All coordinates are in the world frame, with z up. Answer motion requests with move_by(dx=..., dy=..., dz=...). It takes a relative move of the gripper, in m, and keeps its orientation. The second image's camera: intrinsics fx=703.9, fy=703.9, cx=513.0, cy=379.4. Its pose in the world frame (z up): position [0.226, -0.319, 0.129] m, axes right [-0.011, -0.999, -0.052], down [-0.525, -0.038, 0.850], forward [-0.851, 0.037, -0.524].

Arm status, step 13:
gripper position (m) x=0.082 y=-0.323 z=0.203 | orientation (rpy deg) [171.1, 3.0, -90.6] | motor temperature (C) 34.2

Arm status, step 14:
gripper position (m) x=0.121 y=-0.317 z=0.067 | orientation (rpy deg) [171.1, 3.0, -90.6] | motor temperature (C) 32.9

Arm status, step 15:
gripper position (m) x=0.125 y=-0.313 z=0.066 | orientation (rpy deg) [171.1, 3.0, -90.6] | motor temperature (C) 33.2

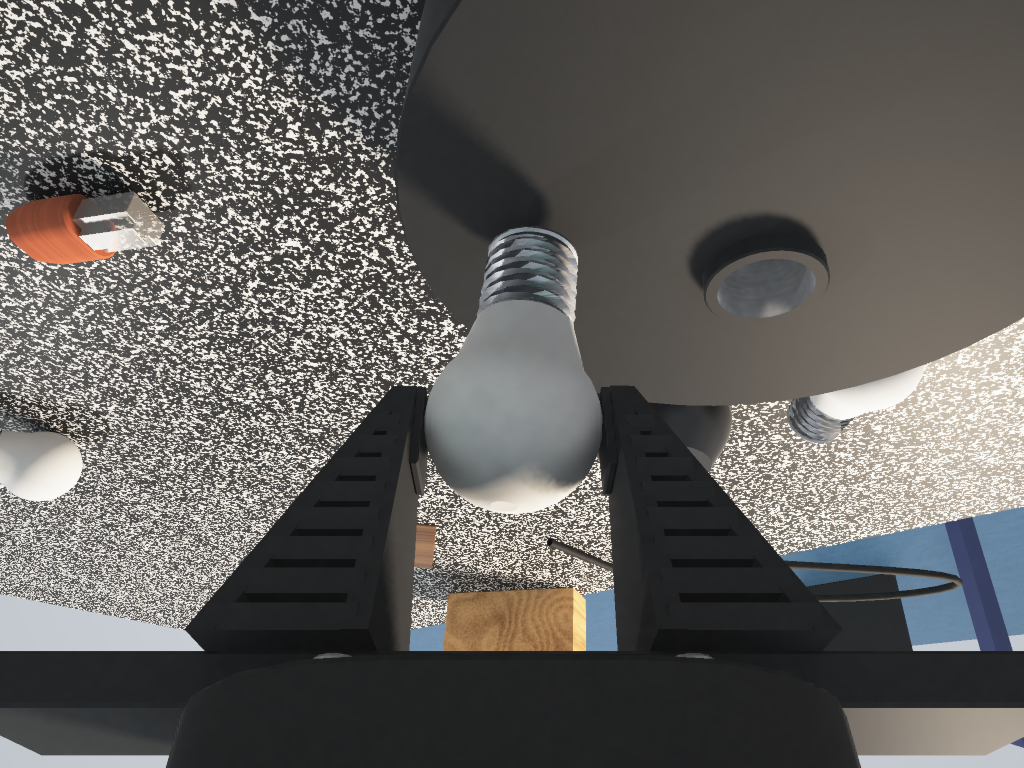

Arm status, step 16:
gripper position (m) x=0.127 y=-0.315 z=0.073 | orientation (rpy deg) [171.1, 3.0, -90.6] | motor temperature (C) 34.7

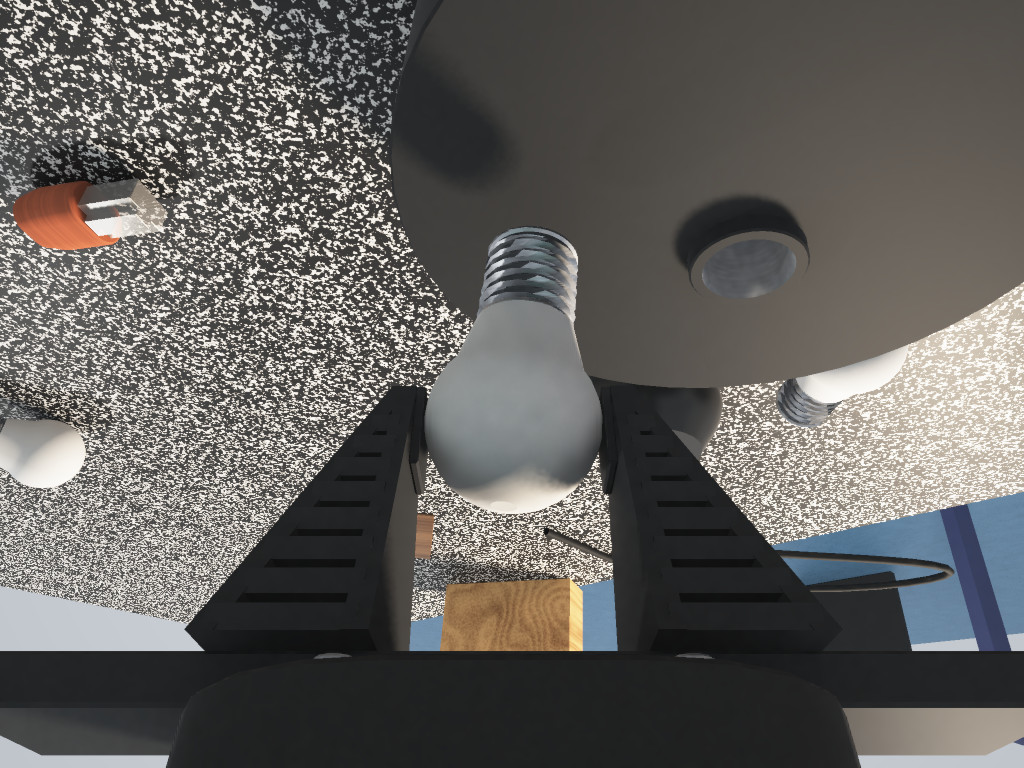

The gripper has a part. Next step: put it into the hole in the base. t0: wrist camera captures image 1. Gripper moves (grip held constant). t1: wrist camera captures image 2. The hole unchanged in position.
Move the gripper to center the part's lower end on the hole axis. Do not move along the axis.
move_by(dx=-0.010, dy=-0.042, dz=0.000)

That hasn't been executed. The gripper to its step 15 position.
move_by(dx=-0.002, dy=0.002, dz=-0.007)
